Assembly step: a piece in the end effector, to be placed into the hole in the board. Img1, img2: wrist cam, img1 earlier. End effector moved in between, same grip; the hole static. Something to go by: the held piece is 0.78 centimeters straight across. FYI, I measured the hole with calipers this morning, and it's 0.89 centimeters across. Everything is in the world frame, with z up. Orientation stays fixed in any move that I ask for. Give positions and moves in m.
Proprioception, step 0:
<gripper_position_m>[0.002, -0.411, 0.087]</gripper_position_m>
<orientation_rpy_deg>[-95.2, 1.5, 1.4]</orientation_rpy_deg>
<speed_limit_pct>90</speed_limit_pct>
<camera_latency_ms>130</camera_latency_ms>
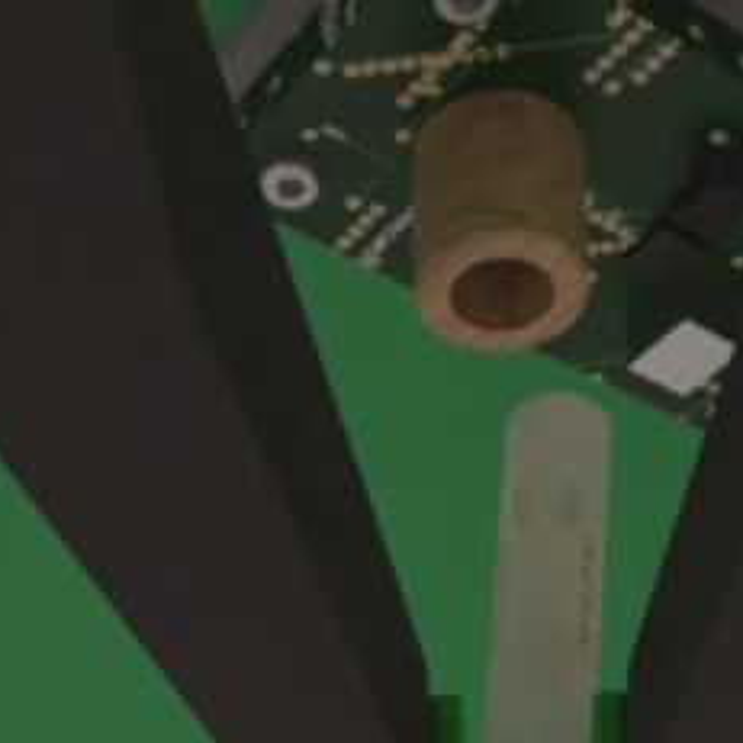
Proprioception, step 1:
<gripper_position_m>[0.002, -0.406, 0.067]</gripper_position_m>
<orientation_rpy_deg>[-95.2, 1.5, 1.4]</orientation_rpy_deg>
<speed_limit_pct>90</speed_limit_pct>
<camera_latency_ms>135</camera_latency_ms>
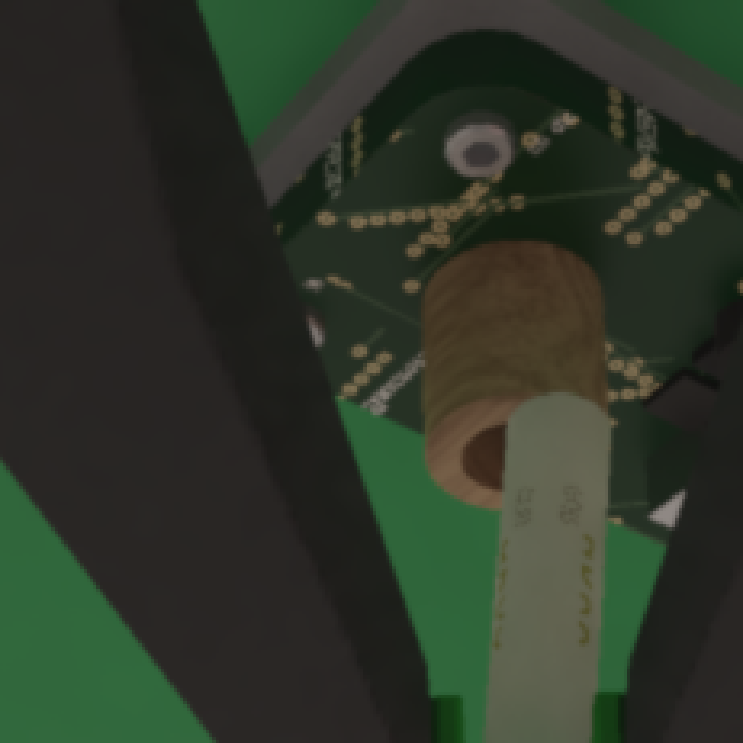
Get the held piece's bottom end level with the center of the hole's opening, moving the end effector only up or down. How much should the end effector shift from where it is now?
[0.000, 0.000, -0.003]
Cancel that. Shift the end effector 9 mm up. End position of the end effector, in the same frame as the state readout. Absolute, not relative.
[0.002, -0.406, 0.076]
